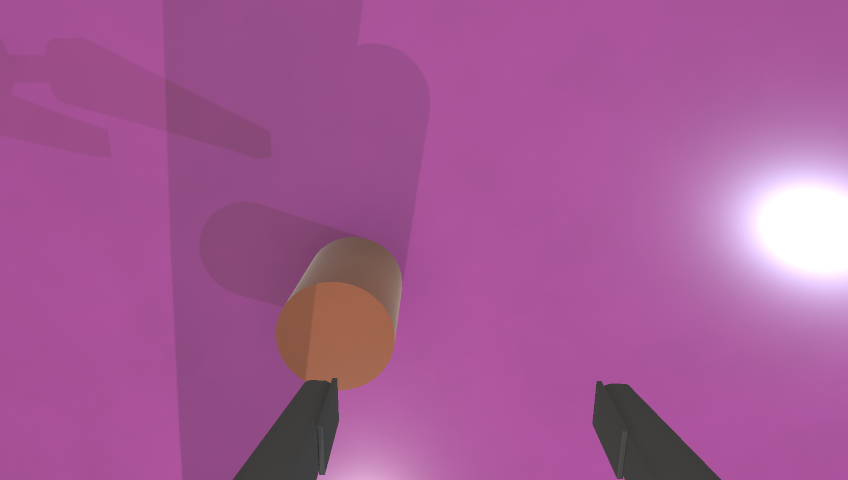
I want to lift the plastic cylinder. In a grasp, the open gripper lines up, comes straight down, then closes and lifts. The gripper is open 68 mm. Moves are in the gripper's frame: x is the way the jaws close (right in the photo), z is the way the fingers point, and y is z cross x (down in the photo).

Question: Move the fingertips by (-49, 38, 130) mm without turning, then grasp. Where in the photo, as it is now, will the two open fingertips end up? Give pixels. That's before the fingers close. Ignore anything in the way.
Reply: (282, 322) and (418, 324)

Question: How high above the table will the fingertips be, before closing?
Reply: 31 mm

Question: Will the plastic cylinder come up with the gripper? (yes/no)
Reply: yes

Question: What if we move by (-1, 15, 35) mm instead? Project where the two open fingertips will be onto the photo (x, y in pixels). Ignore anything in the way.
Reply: (353, 380) and (559, 382)

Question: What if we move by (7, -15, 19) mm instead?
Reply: (369, 317) and (603, 320)

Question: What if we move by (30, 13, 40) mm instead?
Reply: (446, 369) and (648, 372)

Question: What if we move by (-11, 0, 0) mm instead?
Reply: (298, 398) and (553, 401)
